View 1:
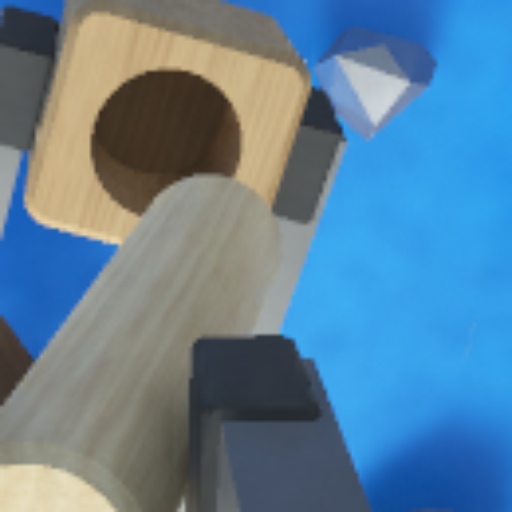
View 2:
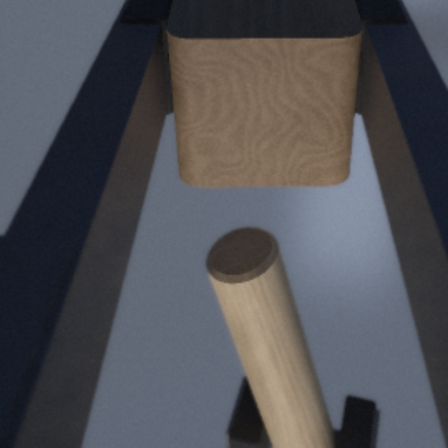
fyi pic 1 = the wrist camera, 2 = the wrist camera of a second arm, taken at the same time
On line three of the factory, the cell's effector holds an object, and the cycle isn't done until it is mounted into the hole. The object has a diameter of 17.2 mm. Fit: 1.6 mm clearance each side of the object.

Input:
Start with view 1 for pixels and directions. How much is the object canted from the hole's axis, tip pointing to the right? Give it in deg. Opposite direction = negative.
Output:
14
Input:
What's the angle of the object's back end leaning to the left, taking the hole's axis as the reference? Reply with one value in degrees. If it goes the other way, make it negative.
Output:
14
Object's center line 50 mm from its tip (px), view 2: [287, 390]
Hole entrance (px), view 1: [166, 146]
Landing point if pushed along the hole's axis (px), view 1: [194, 181]
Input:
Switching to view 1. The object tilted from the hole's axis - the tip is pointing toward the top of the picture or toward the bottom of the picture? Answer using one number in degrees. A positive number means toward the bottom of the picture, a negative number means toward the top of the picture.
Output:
0
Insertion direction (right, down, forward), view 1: [0.00, -0.45, 0.89]
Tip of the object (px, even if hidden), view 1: [211, 243]
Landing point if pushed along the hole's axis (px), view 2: [238, 151]
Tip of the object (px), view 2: [240, 250]
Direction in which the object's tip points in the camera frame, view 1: [0.24, -0.44, 0.87]
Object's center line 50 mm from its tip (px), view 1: [123, 400]
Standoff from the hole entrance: 28 mm
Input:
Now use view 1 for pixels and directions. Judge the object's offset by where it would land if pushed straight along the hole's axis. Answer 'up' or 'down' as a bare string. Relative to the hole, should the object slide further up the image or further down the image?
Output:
up
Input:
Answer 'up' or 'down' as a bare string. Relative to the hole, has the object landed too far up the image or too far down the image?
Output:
down
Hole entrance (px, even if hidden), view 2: [263, 140]
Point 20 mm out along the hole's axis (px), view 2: [263, 211]
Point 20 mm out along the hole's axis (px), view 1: [175, 185]
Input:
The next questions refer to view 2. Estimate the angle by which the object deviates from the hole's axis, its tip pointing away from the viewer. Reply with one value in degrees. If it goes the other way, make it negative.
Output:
4
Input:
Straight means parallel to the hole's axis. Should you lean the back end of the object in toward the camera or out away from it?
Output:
away
